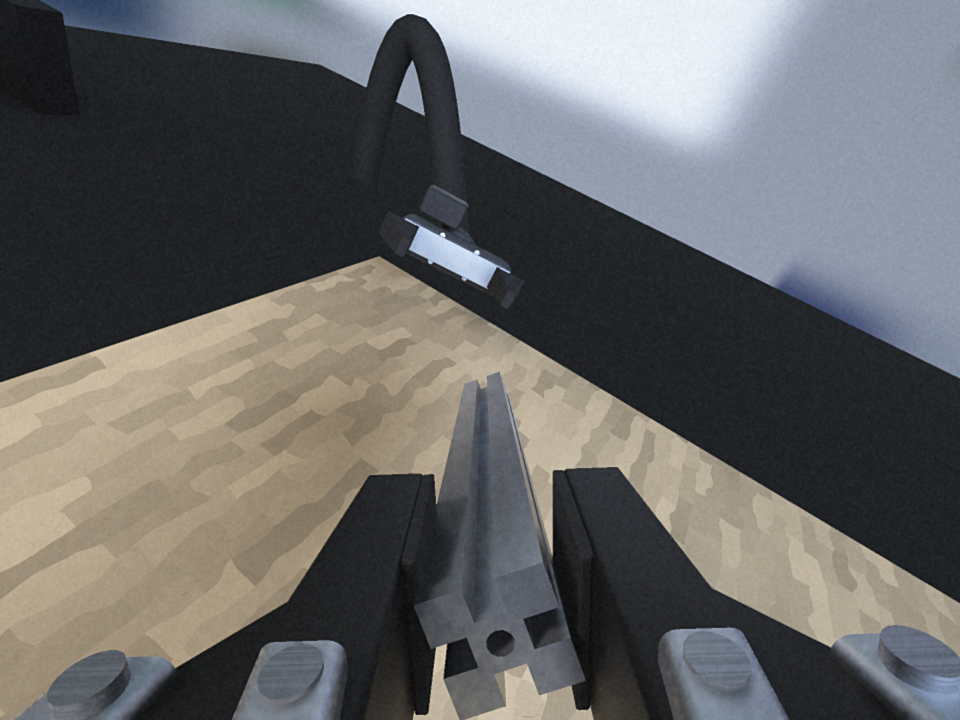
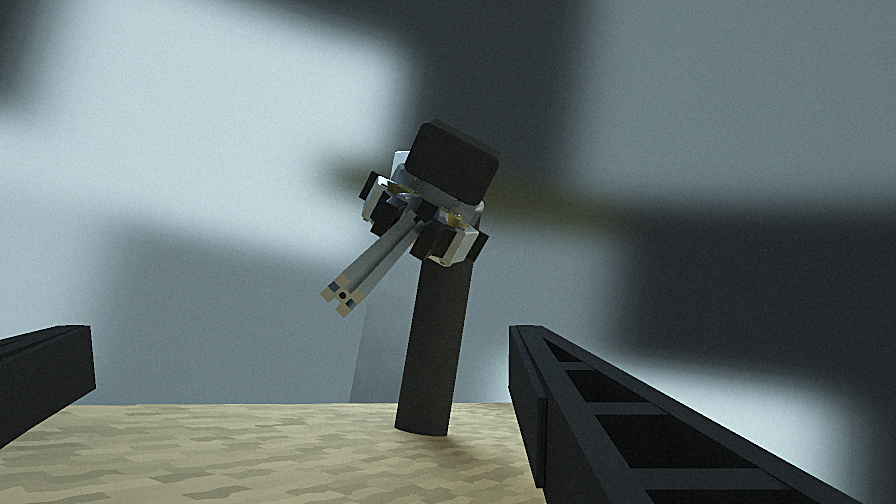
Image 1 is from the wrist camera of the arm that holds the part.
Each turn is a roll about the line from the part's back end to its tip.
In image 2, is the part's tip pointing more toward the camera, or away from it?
toward

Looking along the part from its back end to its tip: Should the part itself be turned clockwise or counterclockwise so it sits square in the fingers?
clockwise

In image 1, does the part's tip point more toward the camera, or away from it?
away
